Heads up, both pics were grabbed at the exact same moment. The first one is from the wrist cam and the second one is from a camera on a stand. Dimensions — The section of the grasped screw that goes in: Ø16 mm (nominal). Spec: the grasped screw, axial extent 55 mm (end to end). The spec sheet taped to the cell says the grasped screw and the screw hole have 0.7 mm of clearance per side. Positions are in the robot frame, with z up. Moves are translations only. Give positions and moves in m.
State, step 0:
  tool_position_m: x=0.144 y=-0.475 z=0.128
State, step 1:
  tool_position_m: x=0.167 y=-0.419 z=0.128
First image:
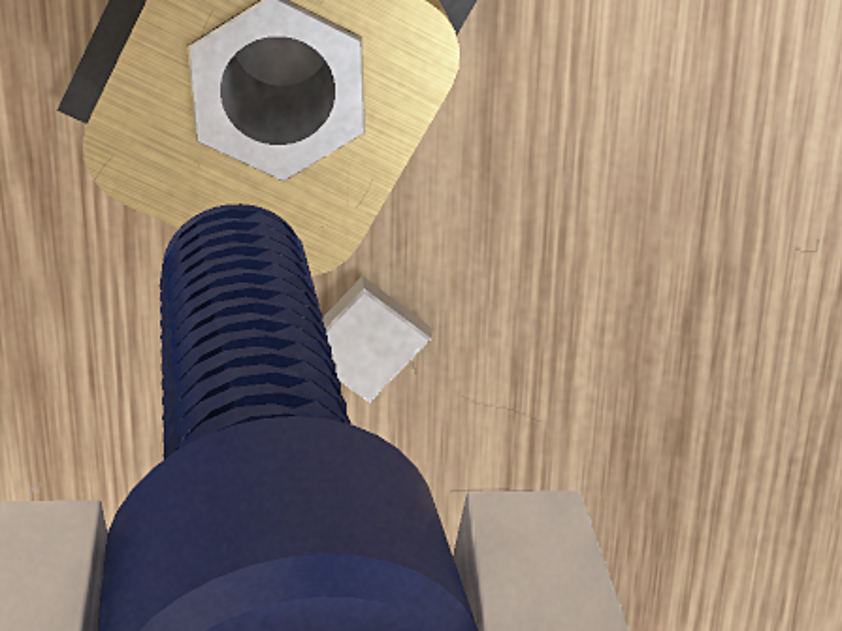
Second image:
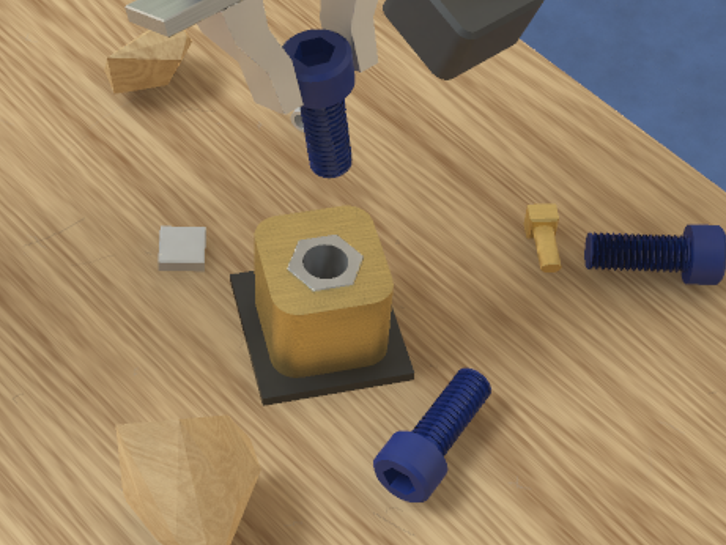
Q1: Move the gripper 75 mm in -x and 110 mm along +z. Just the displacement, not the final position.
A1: x=-0.075 y=0.000 z=0.110

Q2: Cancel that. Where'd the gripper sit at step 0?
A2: x=0.144 y=-0.475 z=0.128
